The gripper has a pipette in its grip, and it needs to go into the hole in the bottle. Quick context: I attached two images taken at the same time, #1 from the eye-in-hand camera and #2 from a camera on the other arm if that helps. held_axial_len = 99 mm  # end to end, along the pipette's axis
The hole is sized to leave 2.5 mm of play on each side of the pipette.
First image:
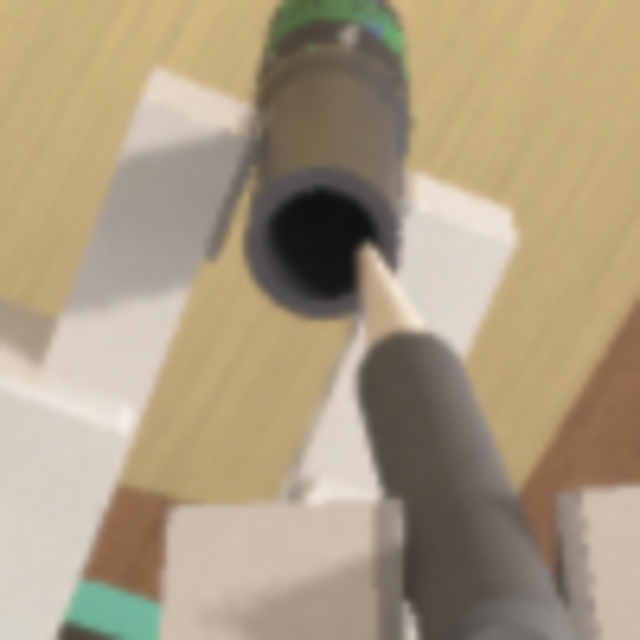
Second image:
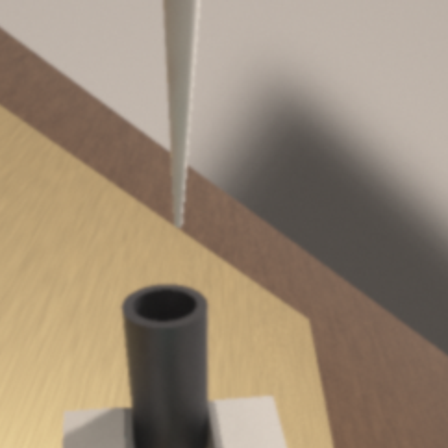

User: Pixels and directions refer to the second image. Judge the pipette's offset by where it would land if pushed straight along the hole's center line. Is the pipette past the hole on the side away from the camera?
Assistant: Yes

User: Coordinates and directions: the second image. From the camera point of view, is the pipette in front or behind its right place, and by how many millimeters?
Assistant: Behind, 4 mm

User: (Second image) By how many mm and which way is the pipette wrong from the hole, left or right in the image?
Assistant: 3 mm right

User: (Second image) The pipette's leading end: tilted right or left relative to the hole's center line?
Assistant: left

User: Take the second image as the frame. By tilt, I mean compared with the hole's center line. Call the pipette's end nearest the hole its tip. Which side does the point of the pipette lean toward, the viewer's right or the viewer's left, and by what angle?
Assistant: The viewer's left, 3°

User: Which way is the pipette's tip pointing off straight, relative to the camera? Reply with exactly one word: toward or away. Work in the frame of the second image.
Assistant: toward

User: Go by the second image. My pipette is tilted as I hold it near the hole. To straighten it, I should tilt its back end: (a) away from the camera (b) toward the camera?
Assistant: b
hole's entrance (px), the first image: (322, 244)
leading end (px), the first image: (367, 254)
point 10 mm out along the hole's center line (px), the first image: (320, 274)
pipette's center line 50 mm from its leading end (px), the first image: (420, 412)
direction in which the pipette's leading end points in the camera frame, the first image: [-0.13, -0.35, 0.93]
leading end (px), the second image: (177, 226)
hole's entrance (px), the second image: (164, 304)
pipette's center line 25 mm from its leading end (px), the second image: (180, 58)
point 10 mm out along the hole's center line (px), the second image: (162, 252)
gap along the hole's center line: 13 mm
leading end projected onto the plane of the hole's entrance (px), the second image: (180, 292)
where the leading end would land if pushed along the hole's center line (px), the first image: (367, 217)
